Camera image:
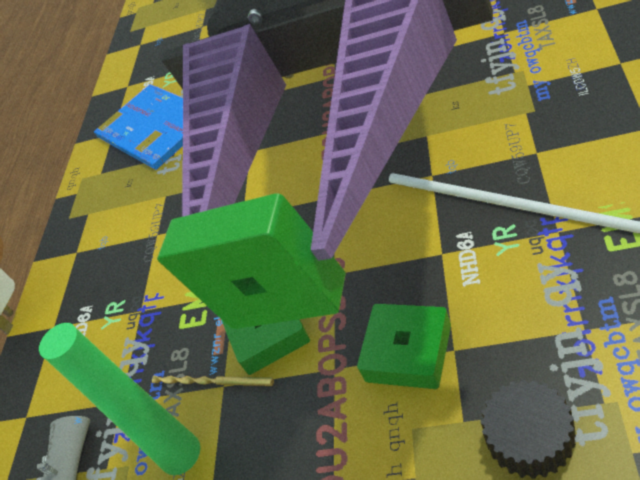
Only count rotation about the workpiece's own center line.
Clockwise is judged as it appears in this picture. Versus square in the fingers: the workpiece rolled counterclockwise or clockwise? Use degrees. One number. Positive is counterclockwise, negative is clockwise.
+4

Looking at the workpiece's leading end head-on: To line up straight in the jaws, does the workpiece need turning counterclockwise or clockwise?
clockwise

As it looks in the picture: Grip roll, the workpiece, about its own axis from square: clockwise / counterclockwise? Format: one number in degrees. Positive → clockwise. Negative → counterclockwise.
-4

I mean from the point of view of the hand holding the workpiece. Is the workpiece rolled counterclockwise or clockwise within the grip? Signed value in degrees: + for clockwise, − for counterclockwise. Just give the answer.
+4
